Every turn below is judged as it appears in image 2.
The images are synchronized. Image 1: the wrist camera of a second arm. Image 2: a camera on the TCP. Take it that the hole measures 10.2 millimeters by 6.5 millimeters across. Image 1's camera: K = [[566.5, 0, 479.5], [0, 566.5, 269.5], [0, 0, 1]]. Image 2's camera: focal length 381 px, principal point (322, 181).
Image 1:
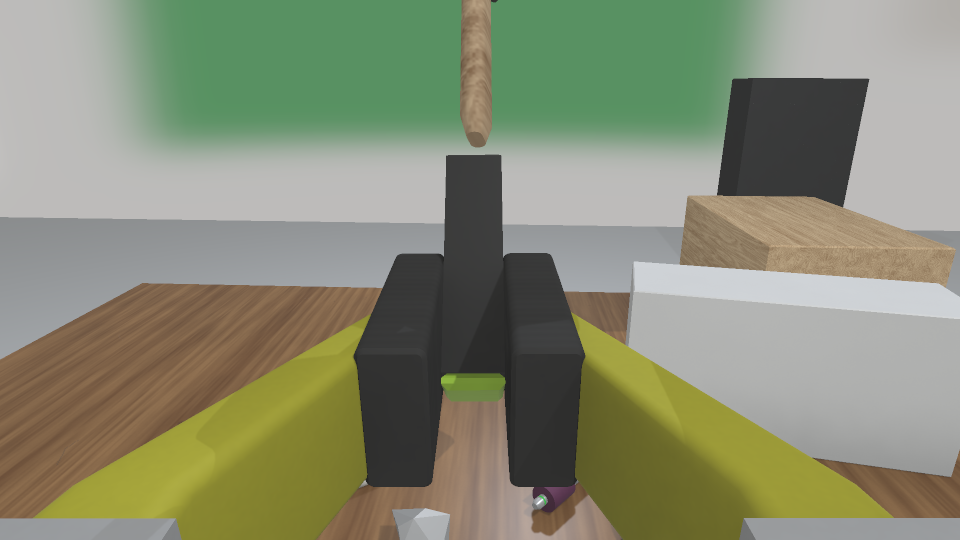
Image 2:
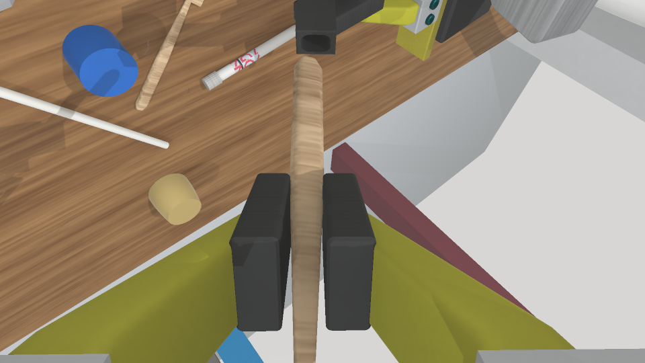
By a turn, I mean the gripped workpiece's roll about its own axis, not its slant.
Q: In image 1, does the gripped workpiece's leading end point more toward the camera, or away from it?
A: Toward

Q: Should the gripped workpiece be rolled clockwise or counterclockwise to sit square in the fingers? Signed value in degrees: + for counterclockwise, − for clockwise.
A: 16
